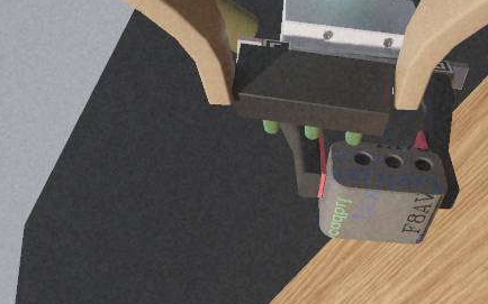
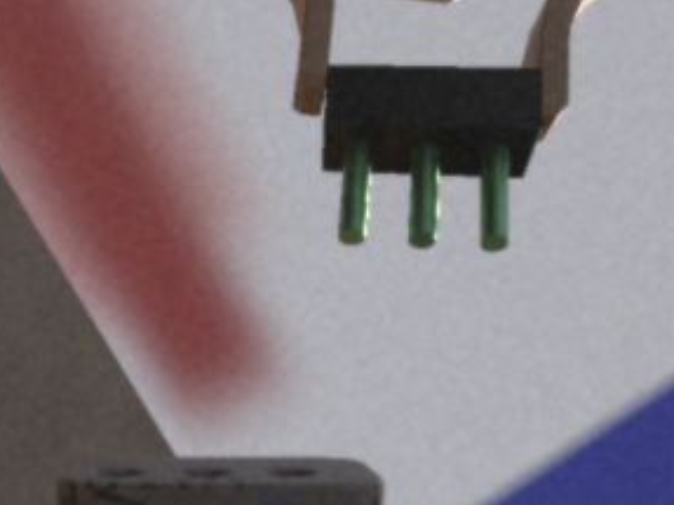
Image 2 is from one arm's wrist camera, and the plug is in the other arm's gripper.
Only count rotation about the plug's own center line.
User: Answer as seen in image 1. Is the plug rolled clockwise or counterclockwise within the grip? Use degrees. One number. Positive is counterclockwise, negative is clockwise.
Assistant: -7
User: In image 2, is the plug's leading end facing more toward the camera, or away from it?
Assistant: toward
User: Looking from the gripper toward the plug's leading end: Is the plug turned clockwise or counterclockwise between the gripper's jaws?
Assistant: clockwise
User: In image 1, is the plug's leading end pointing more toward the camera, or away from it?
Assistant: away
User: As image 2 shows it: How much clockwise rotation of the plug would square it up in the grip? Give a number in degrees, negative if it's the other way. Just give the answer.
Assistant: 7
